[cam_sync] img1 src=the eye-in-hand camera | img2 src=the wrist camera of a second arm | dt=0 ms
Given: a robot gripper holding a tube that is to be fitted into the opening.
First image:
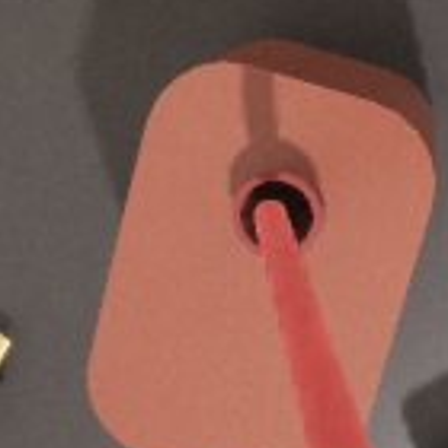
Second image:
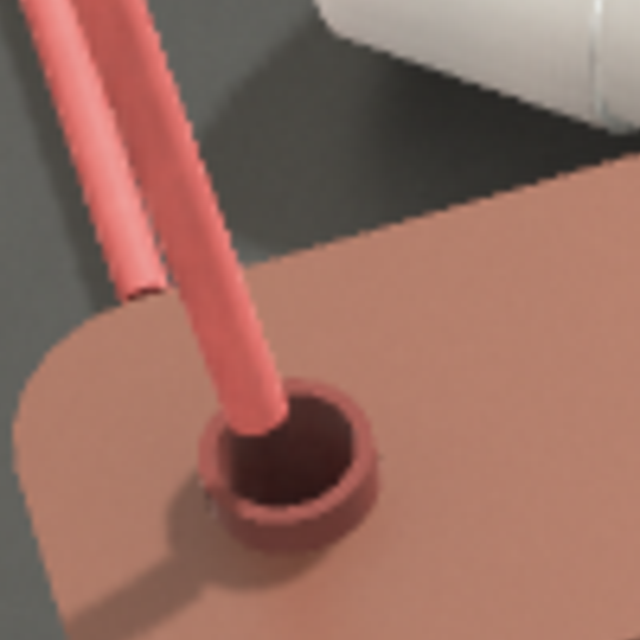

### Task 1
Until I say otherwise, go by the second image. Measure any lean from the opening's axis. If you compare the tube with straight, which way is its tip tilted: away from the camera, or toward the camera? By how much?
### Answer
Toward the camera, 11 degrees
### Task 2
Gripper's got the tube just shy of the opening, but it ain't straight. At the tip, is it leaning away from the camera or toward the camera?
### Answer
Toward
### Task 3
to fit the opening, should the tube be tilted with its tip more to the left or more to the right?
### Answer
left
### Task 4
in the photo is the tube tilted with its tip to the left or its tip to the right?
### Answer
right
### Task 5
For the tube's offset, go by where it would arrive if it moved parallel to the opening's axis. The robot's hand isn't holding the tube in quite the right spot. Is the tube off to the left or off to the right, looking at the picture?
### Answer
It's off to the left.
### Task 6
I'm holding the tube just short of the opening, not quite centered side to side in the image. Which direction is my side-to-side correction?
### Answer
Rightward.
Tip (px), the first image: (270, 216)
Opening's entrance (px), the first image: (276, 216)
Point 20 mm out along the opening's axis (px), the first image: (254, 252)
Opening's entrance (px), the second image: (285, 449)
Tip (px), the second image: (256, 413)
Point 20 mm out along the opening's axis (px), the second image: (239, 279)
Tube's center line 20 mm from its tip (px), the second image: (179, 201)
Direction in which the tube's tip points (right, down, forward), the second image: [0.12, 0.66, 0.75]
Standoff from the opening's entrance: 5.7 mm
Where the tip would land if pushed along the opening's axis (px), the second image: (269, 459)
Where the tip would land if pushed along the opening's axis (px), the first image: (276, 207)
